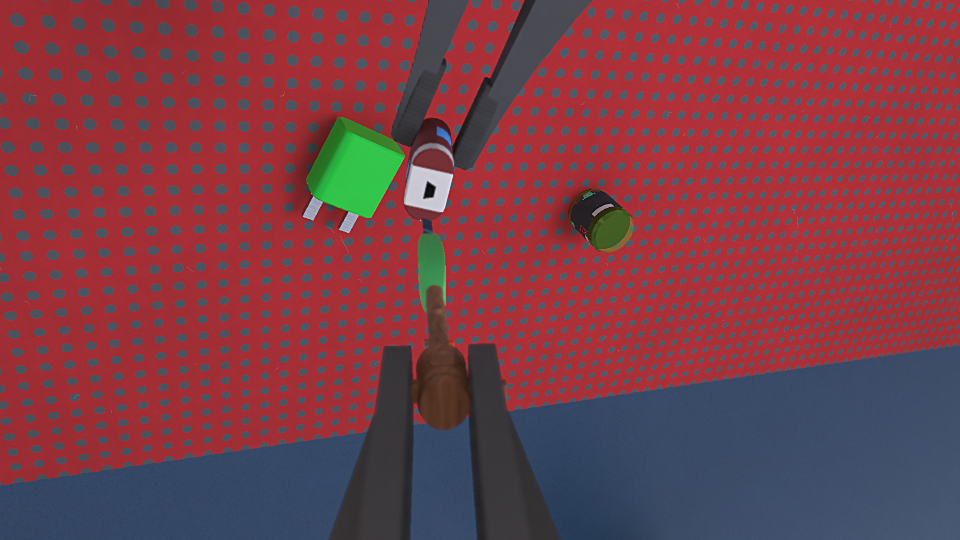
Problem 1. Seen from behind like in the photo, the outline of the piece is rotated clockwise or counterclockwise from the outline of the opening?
counterclockwise
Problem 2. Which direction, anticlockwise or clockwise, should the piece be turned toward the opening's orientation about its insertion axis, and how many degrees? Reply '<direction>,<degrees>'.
clockwise,14
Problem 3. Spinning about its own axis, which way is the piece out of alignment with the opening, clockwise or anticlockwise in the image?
It's out anticlockwise.
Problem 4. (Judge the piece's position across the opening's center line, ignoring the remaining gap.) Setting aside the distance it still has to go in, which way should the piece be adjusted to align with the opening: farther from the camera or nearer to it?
Nearer
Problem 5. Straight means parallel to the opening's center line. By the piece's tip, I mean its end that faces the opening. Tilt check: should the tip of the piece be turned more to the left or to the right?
right
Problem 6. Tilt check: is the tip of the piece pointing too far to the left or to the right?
left
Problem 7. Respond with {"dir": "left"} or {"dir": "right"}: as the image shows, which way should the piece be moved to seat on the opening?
{"dir": "right"}
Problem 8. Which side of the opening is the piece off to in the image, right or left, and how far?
Left, 0.7 mm
